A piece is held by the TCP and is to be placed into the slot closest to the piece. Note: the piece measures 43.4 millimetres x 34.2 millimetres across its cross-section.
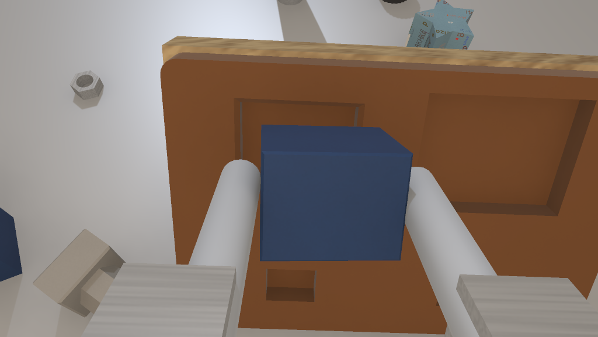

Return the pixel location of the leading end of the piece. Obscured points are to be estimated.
[318, 170]
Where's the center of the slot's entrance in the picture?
[297, 150]
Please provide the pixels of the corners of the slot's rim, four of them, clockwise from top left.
[239, 103], [359, 108], [350, 193], [240, 188]
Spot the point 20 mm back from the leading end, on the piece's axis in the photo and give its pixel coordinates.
[325, 187]
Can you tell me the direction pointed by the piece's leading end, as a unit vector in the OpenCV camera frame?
[-0.08, -0.29, 0.95]
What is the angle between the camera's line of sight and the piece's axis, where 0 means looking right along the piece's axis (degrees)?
18.7
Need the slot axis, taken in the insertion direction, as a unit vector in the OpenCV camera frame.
[0.00, -0.42, 0.91]
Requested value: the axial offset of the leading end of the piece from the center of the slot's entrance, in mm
10
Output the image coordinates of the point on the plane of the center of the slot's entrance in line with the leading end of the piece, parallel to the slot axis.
[317, 159]
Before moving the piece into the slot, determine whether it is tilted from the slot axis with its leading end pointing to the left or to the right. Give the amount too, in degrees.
5.0 degrees left
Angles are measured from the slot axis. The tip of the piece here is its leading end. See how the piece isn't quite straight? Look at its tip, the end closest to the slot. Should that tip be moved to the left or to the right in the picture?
Right
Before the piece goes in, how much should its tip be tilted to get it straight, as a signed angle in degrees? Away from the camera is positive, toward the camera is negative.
-7.5°
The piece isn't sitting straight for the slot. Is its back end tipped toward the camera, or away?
Toward
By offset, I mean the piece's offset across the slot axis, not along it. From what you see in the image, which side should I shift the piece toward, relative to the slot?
The left
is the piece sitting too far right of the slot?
yes
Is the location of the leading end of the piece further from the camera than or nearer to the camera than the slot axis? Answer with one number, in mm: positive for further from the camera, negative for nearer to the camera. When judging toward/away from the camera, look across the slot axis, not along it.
+4
